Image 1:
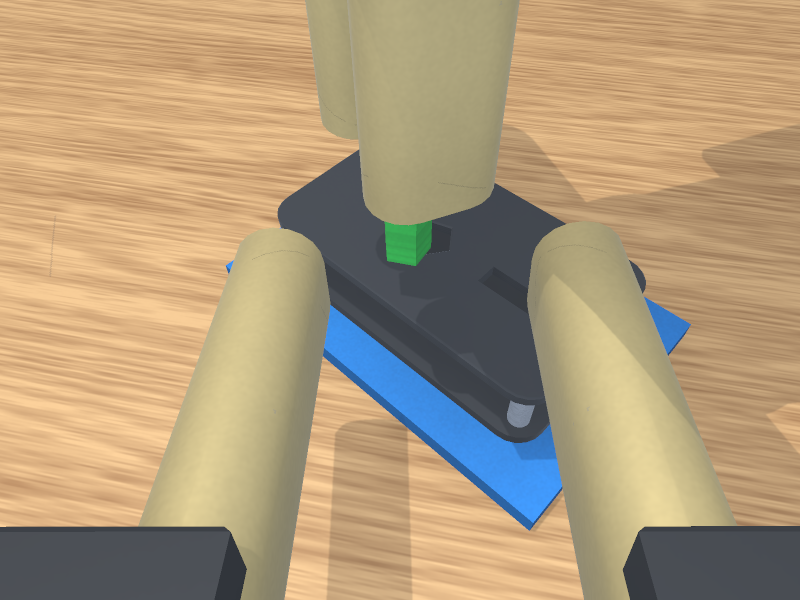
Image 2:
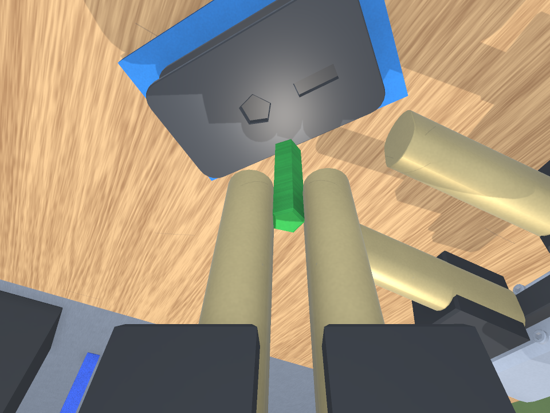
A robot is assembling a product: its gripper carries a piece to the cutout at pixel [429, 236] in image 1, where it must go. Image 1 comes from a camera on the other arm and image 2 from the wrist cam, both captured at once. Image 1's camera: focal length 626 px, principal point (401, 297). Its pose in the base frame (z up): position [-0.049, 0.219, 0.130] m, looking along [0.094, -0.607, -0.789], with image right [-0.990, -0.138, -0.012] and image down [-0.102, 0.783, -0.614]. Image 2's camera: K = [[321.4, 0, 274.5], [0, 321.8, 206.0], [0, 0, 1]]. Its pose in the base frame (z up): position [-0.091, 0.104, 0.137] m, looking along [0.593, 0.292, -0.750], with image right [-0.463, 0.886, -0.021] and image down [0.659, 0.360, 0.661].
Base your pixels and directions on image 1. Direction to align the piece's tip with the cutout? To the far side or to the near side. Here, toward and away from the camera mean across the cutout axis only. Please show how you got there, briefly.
Image 1: leading end at (406, 251), cutout at (429, 236)
Image 2: leading end at (286, 149), cutout at (255, 110)
Let g be the gap along the axis, d the offset away from image 1's camera, and s the offset to the right in image 1
s ≈ -5.0 mm
In image 1 it looks -3.0 mm out along the axis: 0.69 g + 0.73 d + 0.02 s = -3.0
In image 2 it looks 13.2 mm across the axis (right is positive): -0.98 d + 0.19 s = 13.2
Solving: g = 11.1 mm, d = -14.4 mm
So: far side
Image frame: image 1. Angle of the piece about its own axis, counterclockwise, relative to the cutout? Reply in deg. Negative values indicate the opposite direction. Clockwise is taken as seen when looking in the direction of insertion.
-25
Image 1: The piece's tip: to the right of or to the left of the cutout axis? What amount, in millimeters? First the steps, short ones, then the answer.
Leading end at (406, 251), cutout at (429, 236)
Gap along the axis ≈ 10.9 mm
Pushed straight in, it lands at (406, 285)
Its miss has a component of 22.4 px left
Scale that way ≈ 4.47 px/mm
Offset = 22.4 / 4.47 = 5.0 mm
So: 5.0 mm left
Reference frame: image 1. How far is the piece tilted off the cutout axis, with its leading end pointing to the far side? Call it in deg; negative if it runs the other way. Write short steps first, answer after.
If it were straight, the piece would be seen about 42° from end-on
It's seen about 42° from end-on
Its back end leans 42 - 42 = 0°
So: 0
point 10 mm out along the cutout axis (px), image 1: (430, 205)
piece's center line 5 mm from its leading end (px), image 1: (406, 234)
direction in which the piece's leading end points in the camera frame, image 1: [0.01, 0.61, 0.79]
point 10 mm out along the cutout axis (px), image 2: (254, 123)
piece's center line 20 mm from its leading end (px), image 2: (287, 183)
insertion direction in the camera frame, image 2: [0.02, -0.66, 0.75]
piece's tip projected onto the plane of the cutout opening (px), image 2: (286, 134)
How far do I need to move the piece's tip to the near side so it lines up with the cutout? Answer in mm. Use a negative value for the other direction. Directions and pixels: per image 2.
9.1
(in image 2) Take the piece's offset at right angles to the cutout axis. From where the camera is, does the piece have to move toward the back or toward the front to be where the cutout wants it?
front
